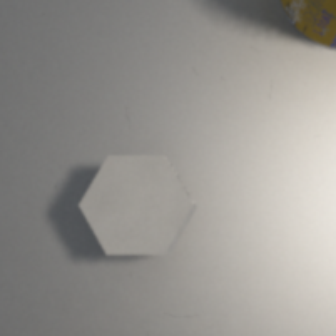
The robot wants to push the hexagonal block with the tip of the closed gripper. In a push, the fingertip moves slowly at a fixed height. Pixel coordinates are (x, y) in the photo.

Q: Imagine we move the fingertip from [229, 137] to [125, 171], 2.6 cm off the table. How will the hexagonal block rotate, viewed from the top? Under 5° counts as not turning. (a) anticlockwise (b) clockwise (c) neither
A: a
